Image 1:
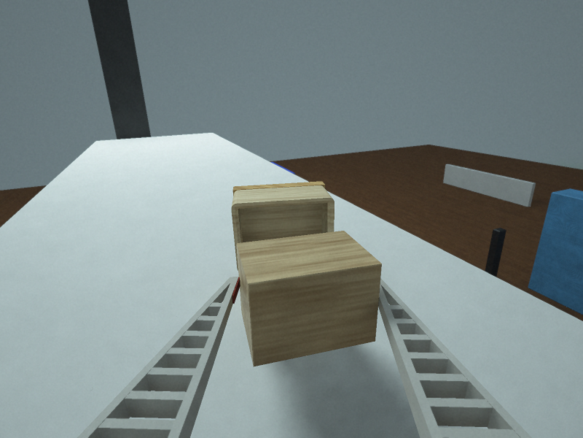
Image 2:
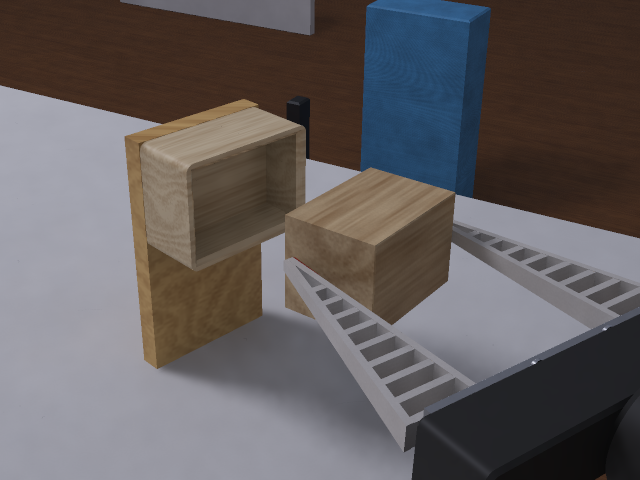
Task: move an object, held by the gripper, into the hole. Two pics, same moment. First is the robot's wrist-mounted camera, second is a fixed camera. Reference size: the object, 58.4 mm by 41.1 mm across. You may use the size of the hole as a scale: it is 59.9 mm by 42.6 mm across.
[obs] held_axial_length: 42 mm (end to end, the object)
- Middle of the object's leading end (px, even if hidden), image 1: x=292, y=271
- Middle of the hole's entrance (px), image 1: x=284, y=236
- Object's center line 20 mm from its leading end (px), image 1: x=303, y=290
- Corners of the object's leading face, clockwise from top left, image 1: x=237, y=243, x=342, y=231, x=340, y=294, x=242, y=311
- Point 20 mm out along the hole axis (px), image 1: x=287, y=248
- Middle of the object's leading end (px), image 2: x=328, y=234
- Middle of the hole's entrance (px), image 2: x=250, y=197
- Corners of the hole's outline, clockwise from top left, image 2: x=194, y=172, x=299, y=134, x=298, y=218, x=199, y=262
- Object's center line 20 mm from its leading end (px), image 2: x=368, y=249
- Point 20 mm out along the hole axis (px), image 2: x=281, y=212
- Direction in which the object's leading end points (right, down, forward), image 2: [-0.81, -0.28, 0.52]
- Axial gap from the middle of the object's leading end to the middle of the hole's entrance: 49.0 mm
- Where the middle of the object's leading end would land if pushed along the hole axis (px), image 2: x=249, y=196
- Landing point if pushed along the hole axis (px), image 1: x=284, y=235

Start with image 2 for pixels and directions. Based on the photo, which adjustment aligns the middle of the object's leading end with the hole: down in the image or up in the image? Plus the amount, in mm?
0.0 mm

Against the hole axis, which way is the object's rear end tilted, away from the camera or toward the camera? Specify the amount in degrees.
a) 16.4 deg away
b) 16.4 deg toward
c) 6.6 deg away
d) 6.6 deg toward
c

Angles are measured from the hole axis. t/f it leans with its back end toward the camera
false

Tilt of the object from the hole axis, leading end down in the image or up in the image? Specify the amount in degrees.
5.7 deg down
